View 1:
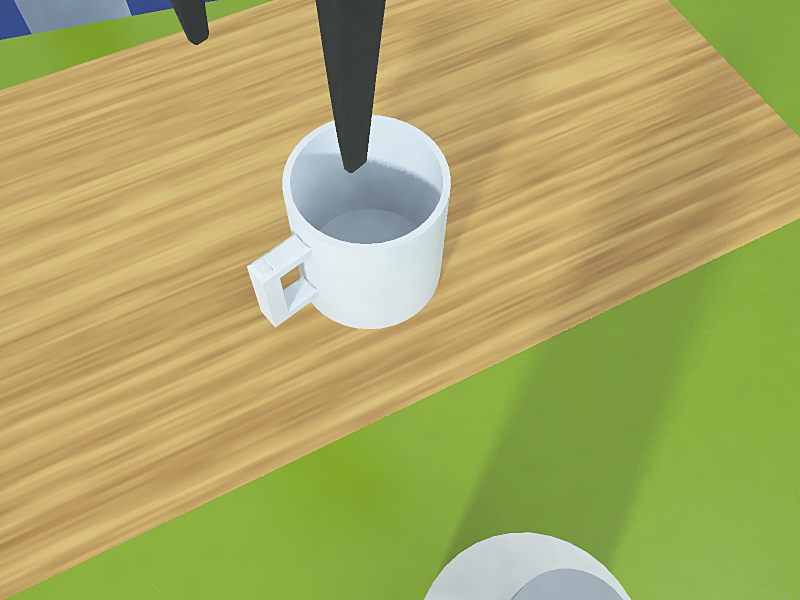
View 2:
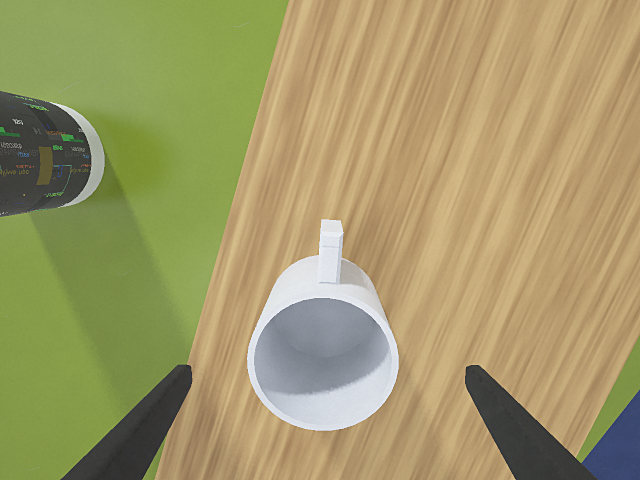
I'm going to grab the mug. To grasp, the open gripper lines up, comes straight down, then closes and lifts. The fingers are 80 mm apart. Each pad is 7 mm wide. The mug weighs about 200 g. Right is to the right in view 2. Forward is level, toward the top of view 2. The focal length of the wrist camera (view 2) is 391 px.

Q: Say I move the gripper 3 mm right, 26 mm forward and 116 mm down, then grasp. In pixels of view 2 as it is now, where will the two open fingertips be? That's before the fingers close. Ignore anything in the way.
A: (263, 225) and (403, 224)

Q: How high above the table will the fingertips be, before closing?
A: 44 mm

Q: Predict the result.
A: It's held firmly, and lifts cleanly.

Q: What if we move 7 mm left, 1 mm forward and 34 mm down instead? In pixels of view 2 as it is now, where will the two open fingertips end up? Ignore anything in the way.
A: (203, 323) and (415, 323)

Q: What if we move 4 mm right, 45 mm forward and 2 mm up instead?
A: (193, 222) and (495, 221)
